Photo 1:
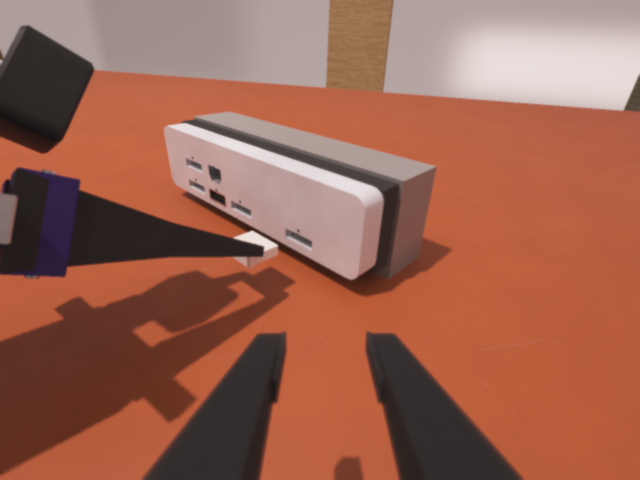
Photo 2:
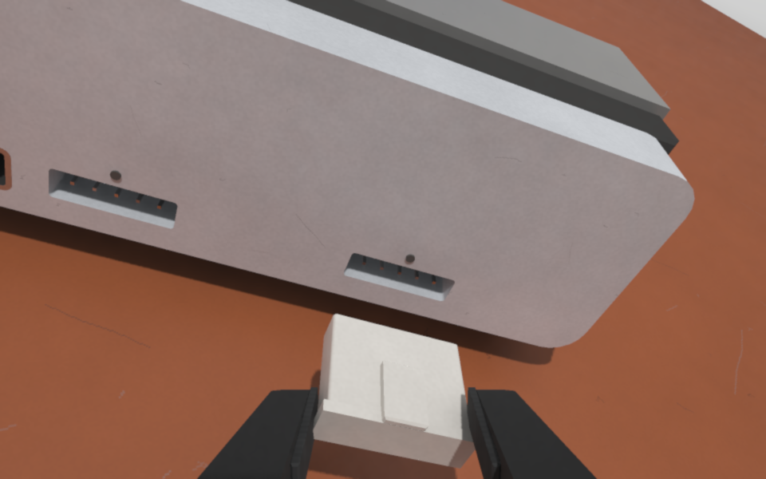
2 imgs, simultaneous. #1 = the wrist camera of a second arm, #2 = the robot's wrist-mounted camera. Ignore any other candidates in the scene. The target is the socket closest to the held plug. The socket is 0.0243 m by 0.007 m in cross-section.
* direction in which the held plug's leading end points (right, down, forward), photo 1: [0.68, -0.30, 0.67]

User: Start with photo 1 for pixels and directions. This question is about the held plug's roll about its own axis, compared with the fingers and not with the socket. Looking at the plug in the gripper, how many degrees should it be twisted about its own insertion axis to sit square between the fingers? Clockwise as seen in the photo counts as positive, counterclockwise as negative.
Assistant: -21°
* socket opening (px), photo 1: (298, 239)
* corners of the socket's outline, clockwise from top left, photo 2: (352, 252), (456, 281), (443, 301), (342, 274)
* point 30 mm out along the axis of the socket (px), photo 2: (403, 390)

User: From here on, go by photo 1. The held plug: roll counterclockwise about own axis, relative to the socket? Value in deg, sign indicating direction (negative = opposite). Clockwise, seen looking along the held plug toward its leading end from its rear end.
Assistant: 0
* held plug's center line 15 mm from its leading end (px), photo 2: (394, 408)
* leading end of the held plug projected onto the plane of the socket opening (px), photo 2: (390, 256)
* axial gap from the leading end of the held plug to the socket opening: 24 mm

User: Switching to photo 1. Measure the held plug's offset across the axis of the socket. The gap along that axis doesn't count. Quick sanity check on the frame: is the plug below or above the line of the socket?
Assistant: Above

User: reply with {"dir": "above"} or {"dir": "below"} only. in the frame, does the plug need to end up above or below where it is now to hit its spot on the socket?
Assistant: {"dir": "below"}
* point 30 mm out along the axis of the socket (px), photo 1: (261, 256)
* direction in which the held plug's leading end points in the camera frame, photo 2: [-0.02, -0.60, 0.80]
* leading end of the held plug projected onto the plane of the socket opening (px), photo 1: (293, 229)
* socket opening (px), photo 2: (399, 277)
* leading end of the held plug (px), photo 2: (391, 340)
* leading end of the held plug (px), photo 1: (264, 242)

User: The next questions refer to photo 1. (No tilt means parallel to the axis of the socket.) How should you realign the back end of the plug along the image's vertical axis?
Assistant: Tilt it down

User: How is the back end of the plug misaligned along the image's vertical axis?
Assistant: Tilted up

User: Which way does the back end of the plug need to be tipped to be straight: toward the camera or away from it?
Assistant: The back end needs to be tipped away from the camera.

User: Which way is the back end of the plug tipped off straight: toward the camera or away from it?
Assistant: The back end is tipped toward the camera.
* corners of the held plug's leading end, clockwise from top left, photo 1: (252, 230), (278, 245), (278, 255), (252, 240)
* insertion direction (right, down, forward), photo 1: [0.68, -0.34, 0.65]
